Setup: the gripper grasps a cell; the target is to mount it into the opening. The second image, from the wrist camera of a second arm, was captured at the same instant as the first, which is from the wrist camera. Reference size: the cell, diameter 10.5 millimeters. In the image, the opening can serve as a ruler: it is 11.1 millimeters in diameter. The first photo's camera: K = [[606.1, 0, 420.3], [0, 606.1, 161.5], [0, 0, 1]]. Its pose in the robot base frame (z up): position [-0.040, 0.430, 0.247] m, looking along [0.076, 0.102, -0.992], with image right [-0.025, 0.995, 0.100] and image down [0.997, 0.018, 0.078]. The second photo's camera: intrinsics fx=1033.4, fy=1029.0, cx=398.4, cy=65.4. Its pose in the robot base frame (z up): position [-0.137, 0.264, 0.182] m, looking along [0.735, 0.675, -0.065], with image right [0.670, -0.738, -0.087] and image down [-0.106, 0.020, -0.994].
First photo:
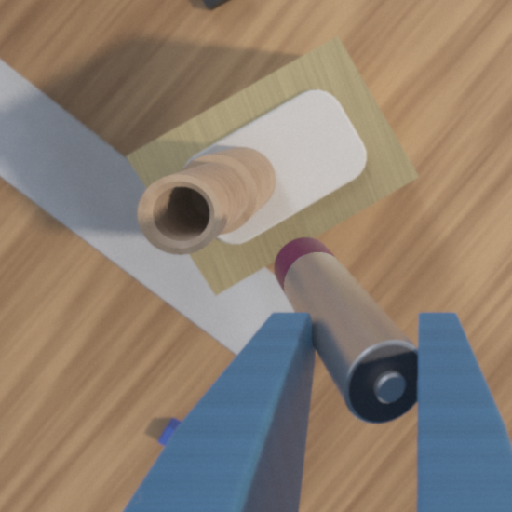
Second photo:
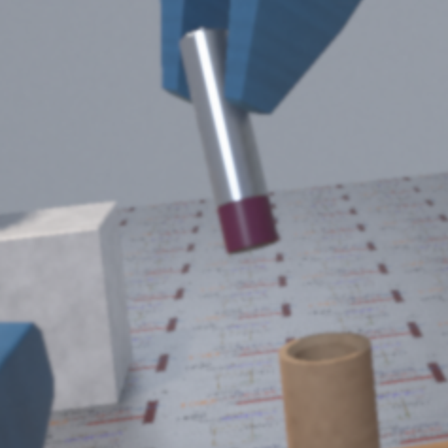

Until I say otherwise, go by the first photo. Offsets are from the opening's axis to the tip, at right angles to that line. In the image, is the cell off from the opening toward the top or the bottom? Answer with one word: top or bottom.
bottom
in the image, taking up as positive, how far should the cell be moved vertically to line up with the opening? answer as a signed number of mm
+7.3 mm
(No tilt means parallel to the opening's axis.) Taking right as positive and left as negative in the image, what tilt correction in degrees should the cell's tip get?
18°
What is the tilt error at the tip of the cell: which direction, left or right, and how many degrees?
Left, 18°
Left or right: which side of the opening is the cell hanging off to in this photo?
right
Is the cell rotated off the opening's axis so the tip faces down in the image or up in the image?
up
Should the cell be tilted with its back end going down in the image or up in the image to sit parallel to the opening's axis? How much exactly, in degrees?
up, 5°
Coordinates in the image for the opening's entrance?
[179, 214]
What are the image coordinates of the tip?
[302, 264]
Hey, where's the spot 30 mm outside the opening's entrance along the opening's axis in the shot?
[120, 247]
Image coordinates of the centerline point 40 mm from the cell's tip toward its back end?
[376, 367]
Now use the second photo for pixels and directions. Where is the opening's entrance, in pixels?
[325, 347]
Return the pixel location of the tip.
[253, 248]
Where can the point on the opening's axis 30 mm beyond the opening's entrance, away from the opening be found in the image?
[309, 176]
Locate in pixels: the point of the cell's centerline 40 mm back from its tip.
[209, 54]
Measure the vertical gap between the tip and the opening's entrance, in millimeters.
13.3 mm
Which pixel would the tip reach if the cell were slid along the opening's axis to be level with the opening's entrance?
[259, 315]
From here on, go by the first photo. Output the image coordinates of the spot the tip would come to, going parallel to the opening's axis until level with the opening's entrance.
[308, 248]
